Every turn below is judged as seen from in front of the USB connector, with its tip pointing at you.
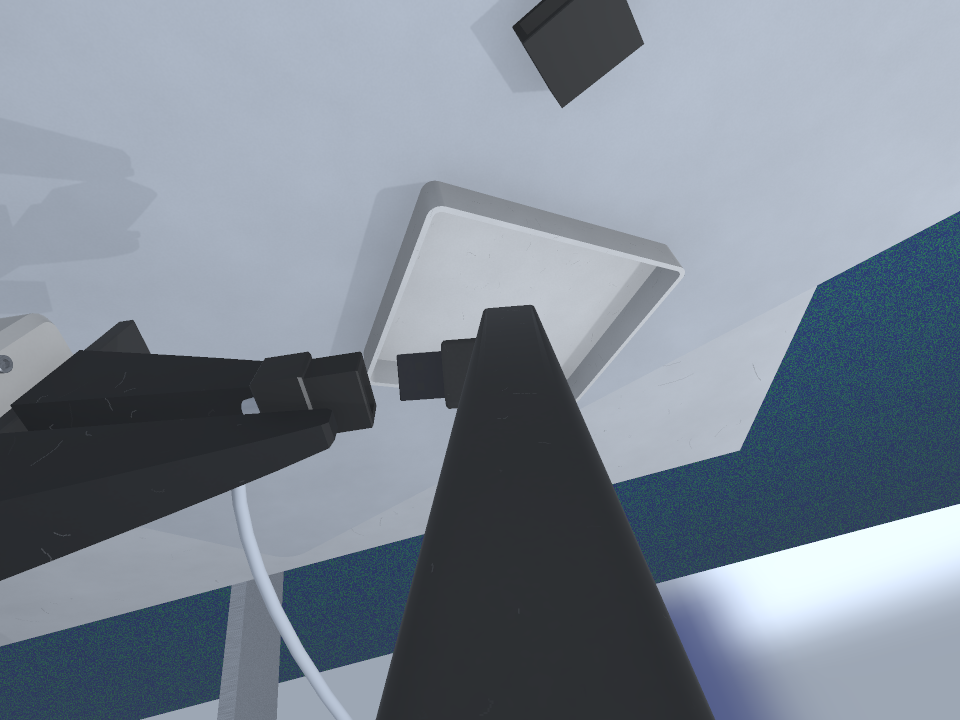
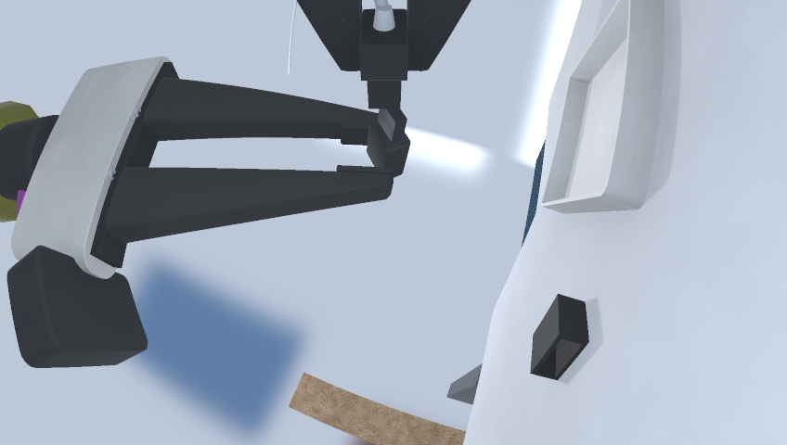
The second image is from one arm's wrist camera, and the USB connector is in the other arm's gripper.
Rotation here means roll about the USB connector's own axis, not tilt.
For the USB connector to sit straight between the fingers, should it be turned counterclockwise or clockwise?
Clockwise
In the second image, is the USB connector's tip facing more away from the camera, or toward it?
Toward
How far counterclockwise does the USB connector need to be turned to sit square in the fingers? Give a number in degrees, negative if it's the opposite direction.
-27.2
